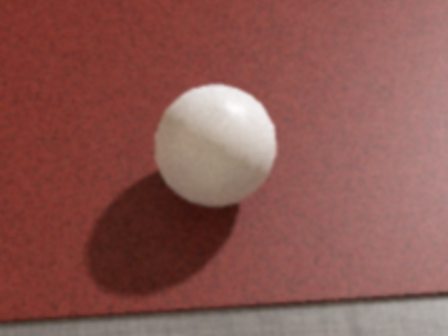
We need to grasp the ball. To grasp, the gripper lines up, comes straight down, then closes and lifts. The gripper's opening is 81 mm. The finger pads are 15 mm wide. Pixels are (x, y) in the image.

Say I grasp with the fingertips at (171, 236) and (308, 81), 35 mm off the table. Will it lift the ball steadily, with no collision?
No.
